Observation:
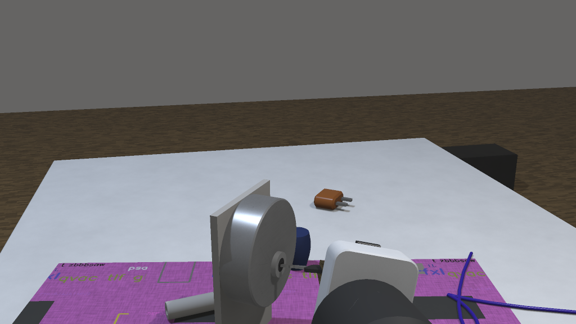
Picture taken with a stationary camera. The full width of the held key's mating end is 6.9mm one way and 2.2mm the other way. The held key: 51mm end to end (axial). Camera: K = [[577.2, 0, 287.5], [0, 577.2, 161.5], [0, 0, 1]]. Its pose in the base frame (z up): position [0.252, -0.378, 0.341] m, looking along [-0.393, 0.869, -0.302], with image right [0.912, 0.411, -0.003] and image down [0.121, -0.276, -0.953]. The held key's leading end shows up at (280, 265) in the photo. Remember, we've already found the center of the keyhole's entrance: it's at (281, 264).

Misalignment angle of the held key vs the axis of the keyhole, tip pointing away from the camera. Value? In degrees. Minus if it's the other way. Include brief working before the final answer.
If it were straight, the held key would be seen about 68° from end-on
It's seen about 64° from end-on
Its tail end leans 68 - 64 = 4° towards the camera, so its tip points away from the camera
Answer: 4

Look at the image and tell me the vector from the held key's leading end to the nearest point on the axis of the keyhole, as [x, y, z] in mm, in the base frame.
[0.0, 1.3, 0.1]

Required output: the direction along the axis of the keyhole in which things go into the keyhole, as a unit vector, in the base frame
[-1.00, 0.00, 0.00]

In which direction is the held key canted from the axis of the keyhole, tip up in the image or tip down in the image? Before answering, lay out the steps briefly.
Tip at (280, 265)
30 mm back along its center line: (311, 268)
If it were straight, that would be at (311, 272)
The difference has a component of 3.6 px up in the image
At about 1.14 px/mm, that's 3.6 / 1.14 = 3.2 mm
Its tail end leans asin(3.2 / 30) = 6° that way, so its tip points down in the image
Answer: down

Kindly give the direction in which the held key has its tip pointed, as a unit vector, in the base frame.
[-0.99, 0.01, -0.13]
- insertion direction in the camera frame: [-0.91, -0.12, 0.39]
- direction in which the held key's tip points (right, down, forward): [-0.90, 0.00, 0.43]
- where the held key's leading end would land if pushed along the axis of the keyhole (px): (280, 265)
